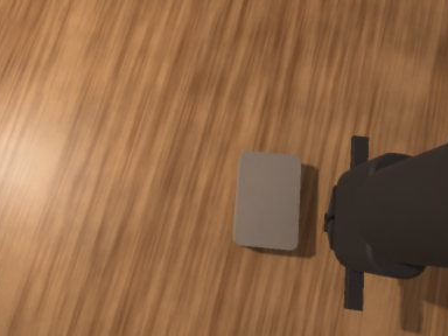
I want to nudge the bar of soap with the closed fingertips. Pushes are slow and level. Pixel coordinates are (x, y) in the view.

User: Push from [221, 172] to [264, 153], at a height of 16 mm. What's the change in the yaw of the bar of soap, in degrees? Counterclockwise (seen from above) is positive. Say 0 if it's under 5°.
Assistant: -29
